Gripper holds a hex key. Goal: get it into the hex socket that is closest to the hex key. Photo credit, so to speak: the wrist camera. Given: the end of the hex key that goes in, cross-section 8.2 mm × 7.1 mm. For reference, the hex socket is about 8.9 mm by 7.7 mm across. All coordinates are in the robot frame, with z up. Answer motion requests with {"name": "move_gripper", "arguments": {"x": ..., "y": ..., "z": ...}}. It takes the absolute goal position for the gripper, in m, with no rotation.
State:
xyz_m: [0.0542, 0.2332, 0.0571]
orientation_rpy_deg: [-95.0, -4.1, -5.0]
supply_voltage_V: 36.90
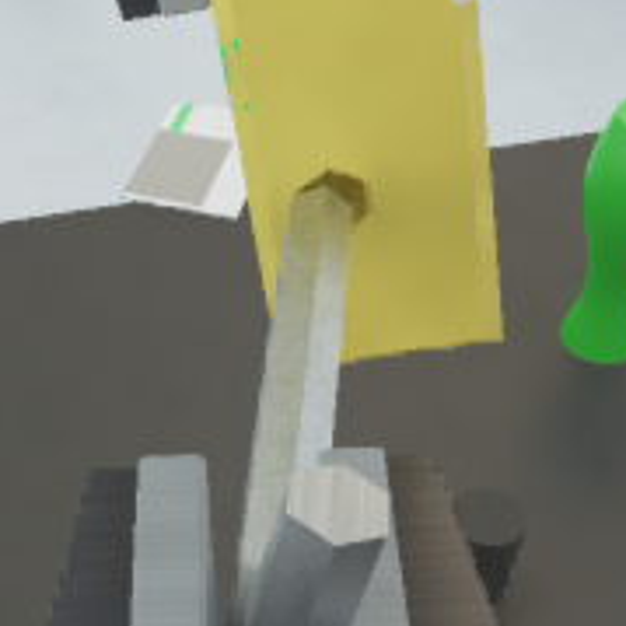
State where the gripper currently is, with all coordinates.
[0.0542, 0.2332, 0.0571]
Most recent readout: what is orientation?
[-95.0, -4.1, -5.0]
